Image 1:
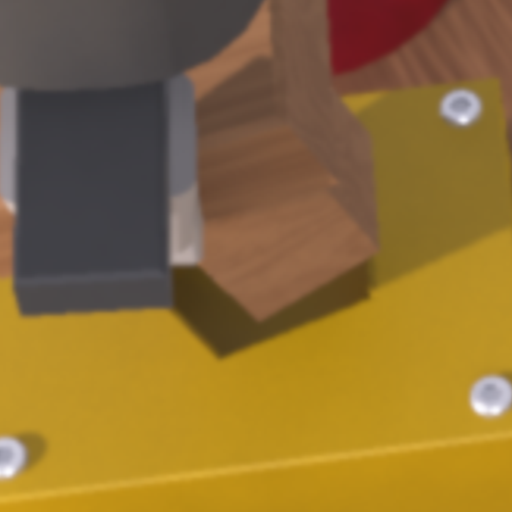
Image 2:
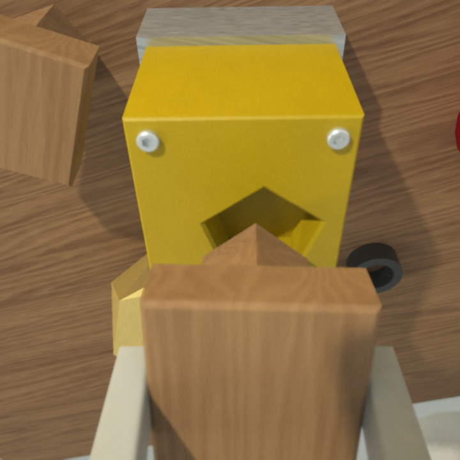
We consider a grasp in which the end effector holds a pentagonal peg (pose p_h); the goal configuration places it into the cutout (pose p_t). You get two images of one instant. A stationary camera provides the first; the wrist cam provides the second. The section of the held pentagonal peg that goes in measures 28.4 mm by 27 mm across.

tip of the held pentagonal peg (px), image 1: [287, 217]
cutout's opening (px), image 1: [258, 242]
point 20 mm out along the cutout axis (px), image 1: [231, 154]
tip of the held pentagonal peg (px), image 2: [254, 272]
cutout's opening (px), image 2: [262, 237]
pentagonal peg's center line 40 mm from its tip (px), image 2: [256, 371]
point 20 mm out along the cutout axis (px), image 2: [265, 291]
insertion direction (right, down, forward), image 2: [0.00, -0.67, 0.74]
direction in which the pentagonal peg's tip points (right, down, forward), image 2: [0.03, -0.43, 0.90]
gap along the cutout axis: 8.5 mm
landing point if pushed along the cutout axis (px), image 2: [253, 250]
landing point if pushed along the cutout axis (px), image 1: [298, 253]
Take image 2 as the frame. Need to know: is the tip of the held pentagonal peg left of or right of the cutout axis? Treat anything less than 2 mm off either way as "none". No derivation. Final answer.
left
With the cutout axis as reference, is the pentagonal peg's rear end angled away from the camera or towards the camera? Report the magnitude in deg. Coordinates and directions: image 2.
towards, 16.7°
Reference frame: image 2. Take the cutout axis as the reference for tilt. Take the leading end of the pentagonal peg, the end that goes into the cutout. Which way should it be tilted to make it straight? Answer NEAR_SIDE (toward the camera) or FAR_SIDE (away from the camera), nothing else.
NEAR_SIDE
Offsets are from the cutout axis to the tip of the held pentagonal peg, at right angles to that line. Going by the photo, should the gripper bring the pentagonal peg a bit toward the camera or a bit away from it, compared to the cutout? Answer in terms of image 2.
A bit toward the camera, 4.9 mm.
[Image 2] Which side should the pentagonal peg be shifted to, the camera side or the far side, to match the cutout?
The camera side, 4.9 mm.
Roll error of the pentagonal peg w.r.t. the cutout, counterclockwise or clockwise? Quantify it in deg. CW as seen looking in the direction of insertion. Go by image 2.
clockwise, 0.9°
